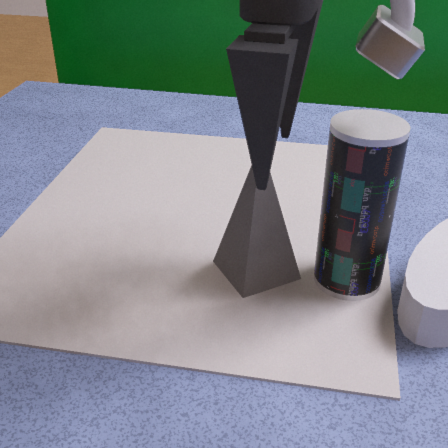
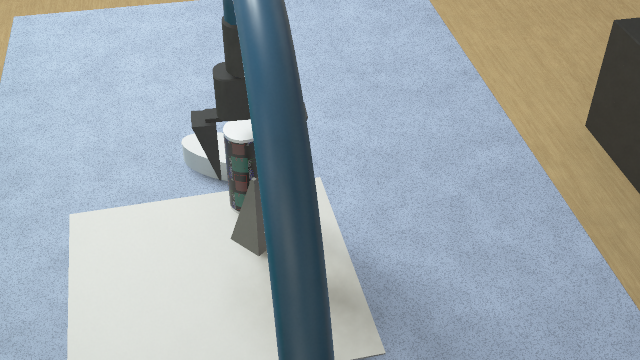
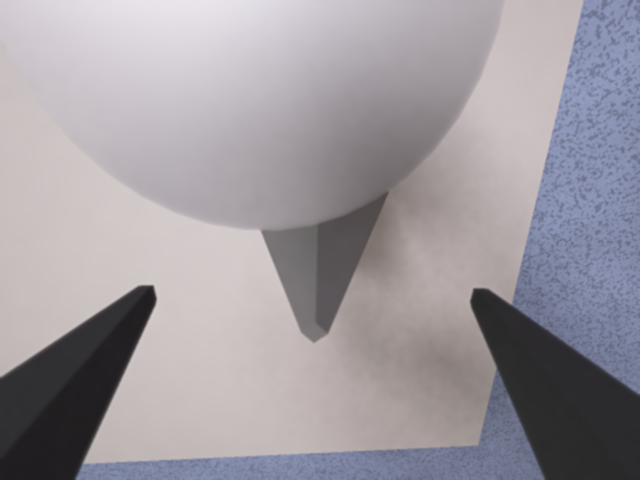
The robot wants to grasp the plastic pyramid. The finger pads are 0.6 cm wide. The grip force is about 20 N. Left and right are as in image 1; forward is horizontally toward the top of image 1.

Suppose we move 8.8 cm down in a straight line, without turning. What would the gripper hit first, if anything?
The can
